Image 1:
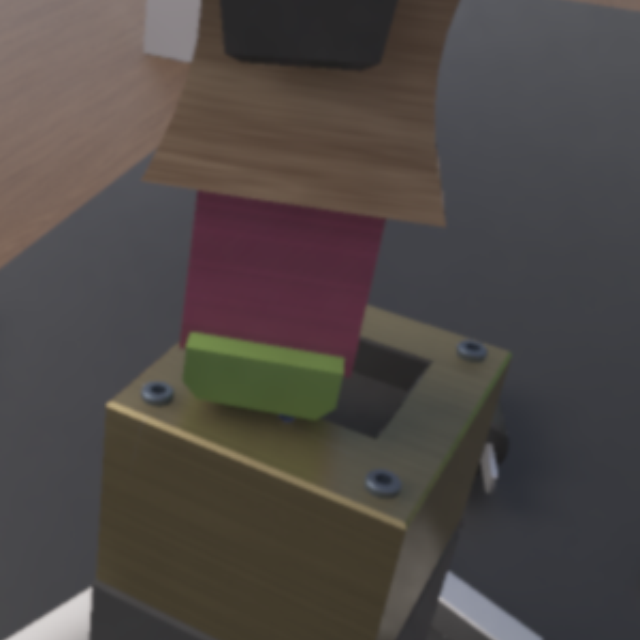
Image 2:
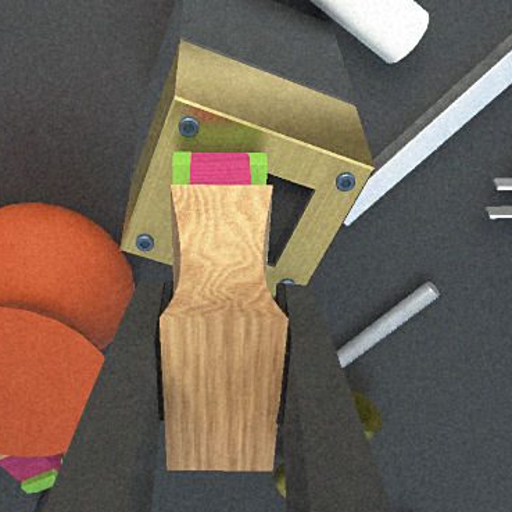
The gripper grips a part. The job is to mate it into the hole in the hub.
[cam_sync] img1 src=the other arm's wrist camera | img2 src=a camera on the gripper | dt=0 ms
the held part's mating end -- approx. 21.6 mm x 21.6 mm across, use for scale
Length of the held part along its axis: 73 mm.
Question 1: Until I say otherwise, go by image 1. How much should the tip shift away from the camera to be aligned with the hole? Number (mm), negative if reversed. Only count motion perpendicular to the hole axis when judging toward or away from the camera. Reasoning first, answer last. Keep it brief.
Image 1: tip at (261, 377), hole at (328, 369)
Image 2: tip at (219, 184), hole at (249, 215)
Let g be the gap along the axis, d the offset away from image 1's camera, and s the offset to the right in image 1
s ≈ -9.7 mm
In image 1 it looks -3.0 mm out along the axis: 0.85 g + 0.53 d + 0.02 s = -3.0
In image 2 it looks -6.9 mm across the axis (right is positive): 0.99 d - 0.11 s = -6.9
Solving: g = 1.7 mm, d = -8.0 mm
Answer: 8.0
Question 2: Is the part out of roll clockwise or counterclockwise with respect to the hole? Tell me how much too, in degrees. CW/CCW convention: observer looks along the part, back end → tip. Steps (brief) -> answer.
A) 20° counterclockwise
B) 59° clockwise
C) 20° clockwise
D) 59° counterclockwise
Across its tip, its midline runs from (205, 367) to (318, 387)
Matched to the hole, that would run from (211, 358) to (314, 397)
So it's rolled about 20° counterclockwise
Answer: A
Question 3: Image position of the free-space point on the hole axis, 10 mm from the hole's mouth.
(339, 314)
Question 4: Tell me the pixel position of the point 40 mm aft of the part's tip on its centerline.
(305, 121)
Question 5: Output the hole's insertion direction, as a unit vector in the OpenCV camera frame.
[-0.06, 0.83, 0.55]
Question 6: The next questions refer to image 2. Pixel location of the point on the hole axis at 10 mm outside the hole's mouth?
(250, 237)
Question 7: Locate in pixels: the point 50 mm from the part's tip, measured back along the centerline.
(220, 316)
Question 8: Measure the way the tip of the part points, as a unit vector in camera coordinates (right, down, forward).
[0.00, -0.67, 0.74]
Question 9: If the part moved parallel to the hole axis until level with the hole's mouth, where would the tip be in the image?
(219, 180)
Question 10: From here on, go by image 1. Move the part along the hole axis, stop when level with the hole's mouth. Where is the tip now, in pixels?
(260, 386)
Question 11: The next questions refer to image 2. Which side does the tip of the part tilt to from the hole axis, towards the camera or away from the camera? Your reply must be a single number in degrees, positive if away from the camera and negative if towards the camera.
-1
